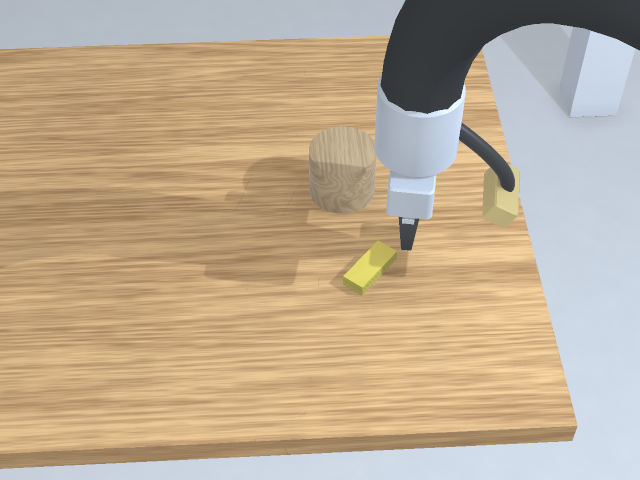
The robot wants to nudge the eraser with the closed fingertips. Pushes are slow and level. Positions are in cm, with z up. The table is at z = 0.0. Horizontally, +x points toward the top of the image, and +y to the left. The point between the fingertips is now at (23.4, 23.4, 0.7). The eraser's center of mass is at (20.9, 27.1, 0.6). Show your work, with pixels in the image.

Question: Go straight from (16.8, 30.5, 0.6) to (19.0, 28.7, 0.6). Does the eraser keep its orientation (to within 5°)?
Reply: Center of mass: (370, 267)
Path: (336, 301) to (354, 282)
The line of the push goes through the center of mass.
That leaves almost no lever to turn it.
Answer: Yes.
